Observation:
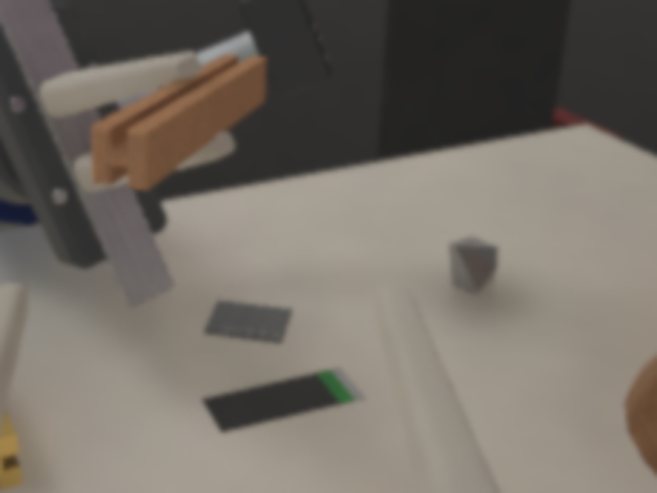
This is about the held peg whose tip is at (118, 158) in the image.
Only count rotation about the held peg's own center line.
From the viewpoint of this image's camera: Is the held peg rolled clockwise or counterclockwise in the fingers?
Clockwise
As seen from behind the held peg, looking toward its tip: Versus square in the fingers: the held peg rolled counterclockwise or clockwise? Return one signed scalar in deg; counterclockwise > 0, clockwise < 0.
+26
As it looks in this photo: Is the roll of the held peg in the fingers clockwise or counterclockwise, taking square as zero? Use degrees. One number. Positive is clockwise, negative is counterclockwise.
+26
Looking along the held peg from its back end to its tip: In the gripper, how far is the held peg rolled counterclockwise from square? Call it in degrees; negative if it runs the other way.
+26
